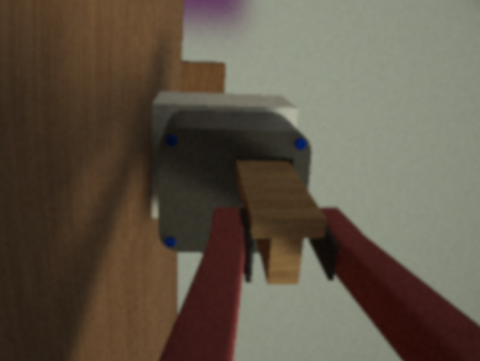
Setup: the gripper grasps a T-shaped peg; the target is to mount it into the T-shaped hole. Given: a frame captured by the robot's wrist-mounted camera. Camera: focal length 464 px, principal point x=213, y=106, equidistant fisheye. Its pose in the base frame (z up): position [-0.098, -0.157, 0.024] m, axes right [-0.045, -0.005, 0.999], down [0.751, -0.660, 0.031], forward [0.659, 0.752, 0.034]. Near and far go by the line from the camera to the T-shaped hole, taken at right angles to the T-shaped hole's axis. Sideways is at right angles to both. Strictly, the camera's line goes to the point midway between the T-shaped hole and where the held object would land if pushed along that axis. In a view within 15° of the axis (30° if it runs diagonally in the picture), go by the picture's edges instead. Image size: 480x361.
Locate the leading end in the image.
x=261, y=186
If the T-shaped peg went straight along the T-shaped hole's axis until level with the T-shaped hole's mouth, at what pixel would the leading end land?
x=260, y=185
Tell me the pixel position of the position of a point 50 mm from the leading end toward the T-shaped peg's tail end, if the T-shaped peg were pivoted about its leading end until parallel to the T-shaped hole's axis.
x=279, y=234
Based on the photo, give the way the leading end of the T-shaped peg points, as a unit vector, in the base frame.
[0.53, 0.85, 0.00]
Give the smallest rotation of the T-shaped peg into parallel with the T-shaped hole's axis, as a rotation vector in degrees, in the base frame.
[0, 0, 0]
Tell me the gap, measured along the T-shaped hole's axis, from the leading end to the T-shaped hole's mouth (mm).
1.2 mm
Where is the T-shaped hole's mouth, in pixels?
x=262, y=185
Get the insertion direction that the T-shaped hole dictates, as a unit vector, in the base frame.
[0.53, 0.85, 0.00]
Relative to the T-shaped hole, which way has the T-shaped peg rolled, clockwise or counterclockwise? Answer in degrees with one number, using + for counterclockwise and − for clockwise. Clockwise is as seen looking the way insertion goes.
0
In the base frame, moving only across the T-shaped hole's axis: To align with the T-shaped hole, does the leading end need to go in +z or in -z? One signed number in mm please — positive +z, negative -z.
0.7
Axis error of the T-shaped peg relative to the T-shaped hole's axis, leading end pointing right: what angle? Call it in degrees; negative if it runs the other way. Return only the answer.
0
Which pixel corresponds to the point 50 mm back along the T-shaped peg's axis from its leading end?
x=279, y=234
